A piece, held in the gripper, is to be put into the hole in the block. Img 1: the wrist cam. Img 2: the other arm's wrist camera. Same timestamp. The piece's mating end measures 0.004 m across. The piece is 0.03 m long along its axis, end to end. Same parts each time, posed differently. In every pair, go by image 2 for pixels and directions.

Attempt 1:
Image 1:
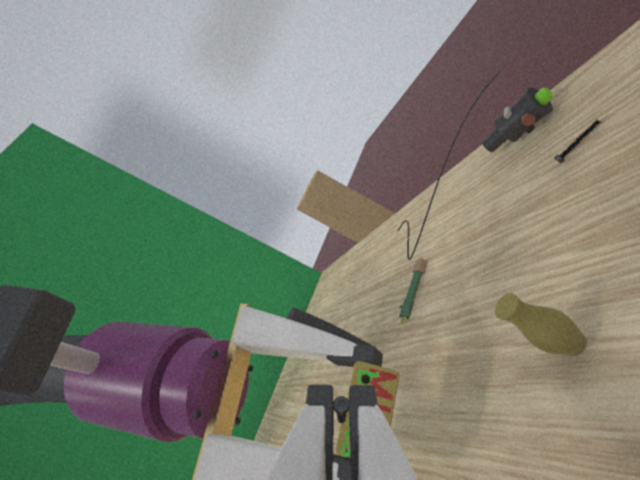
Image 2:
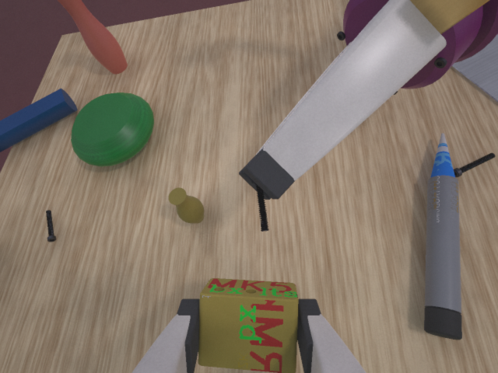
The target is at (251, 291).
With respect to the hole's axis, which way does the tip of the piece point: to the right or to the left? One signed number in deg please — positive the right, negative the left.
8.7
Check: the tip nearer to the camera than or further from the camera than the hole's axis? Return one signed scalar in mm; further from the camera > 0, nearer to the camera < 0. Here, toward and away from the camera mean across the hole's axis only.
-5.8
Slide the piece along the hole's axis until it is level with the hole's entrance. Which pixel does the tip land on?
(263, 296)
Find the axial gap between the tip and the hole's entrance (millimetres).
30.2 mm

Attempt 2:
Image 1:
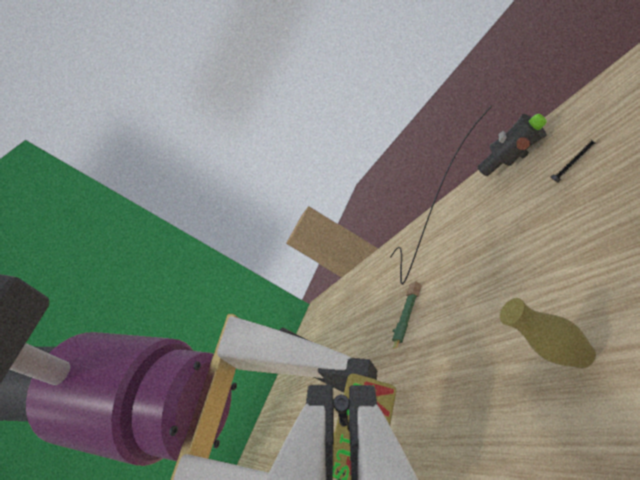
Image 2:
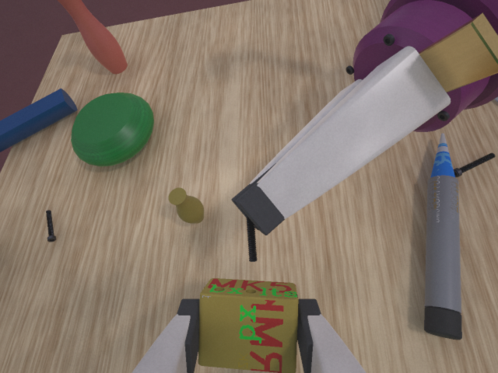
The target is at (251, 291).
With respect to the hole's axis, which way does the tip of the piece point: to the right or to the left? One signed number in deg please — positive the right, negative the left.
5.5
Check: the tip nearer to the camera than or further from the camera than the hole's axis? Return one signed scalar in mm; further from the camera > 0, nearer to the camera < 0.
-3.6
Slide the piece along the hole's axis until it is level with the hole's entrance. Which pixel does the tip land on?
(252, 294)
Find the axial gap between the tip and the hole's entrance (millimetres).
15.6 mm
